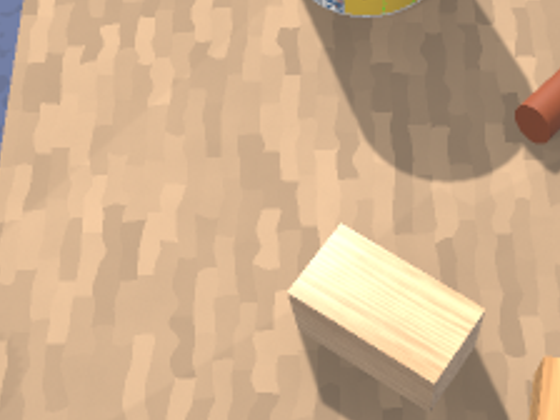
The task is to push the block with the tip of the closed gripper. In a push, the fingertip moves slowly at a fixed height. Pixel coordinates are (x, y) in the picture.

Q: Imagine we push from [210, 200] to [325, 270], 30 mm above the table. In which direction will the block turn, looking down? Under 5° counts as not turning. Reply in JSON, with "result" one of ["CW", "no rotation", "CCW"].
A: {"result": "no rotation"}
